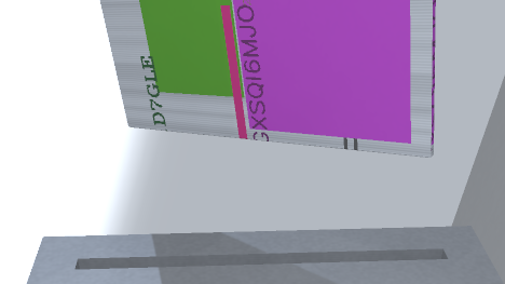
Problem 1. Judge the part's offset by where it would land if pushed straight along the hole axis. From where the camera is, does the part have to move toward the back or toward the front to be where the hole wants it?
front
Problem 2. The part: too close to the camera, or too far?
Too far
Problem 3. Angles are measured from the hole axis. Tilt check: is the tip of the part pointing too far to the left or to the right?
right
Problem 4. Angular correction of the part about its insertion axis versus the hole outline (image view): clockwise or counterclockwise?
counterclockwise
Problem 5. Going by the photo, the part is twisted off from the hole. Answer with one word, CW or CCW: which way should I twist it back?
CCW
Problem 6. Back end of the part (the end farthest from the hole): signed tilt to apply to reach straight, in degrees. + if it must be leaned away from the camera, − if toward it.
-6°
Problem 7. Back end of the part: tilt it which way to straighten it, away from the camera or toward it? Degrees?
Toward the camera, 6°
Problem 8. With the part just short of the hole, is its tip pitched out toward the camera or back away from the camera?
Out toward the camera
